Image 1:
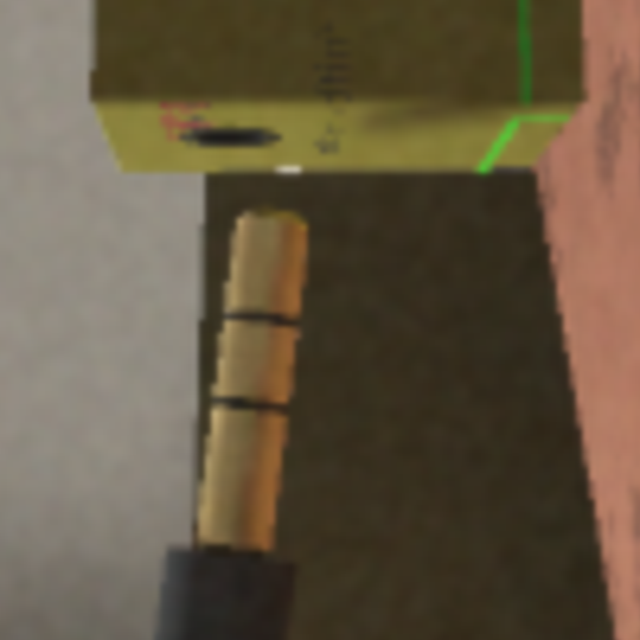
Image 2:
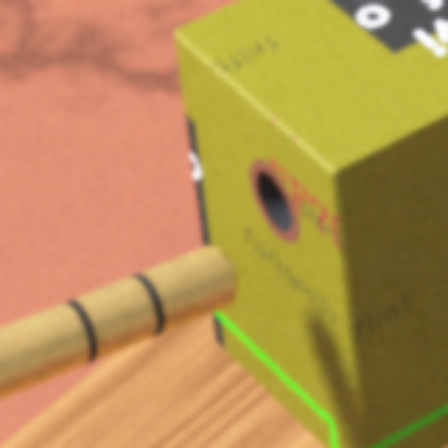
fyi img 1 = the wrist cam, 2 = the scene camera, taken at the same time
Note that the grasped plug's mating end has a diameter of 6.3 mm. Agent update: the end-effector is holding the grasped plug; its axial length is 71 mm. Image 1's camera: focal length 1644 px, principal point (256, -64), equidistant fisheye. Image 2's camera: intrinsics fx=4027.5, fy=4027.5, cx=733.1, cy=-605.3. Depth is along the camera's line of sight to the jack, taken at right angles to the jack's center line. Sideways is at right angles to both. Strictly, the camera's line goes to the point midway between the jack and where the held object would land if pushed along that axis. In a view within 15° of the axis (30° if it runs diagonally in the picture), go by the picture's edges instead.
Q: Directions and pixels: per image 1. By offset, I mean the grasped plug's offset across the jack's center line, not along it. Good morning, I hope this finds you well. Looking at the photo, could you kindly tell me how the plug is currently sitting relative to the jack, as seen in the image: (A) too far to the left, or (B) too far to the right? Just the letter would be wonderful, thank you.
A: B

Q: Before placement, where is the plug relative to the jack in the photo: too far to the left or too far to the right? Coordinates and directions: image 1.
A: It's too far to the right.

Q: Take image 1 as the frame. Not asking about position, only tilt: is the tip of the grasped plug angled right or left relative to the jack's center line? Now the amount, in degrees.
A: Right, 7.0 deg

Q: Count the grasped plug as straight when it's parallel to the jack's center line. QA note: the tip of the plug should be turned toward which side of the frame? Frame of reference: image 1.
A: Left

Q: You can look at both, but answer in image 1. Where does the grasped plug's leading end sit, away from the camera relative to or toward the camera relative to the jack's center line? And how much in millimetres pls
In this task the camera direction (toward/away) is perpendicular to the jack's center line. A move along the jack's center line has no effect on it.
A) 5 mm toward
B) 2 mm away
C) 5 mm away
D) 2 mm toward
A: D

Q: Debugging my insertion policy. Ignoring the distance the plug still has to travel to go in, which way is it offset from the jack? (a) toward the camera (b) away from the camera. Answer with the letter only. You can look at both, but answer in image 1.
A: a
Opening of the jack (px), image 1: (230, 137)
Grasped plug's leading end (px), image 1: (274, 214)
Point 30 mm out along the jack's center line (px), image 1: (229, 473)
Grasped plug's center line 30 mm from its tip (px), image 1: (231, 555)
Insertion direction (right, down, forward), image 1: [0.00, -0.94, 0.33]
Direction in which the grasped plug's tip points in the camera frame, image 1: [0.12, -0.94, 0.33]
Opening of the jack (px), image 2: (274, 201)
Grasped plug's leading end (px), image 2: (226, 273)
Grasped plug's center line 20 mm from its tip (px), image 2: (49, 344)
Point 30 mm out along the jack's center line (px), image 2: (12, 335)
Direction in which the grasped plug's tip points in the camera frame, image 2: [0.78, -0.22, 0.58]
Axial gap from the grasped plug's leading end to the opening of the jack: 7 mm
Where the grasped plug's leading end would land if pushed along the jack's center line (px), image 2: (288, 241)
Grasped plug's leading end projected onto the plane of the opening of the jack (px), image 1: (273, 132)
